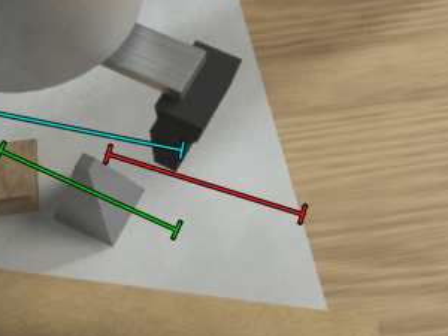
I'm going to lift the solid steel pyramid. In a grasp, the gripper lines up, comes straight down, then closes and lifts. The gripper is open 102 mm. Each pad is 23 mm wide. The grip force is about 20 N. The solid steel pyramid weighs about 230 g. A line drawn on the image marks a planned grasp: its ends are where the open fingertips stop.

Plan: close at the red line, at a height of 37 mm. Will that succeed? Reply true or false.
false
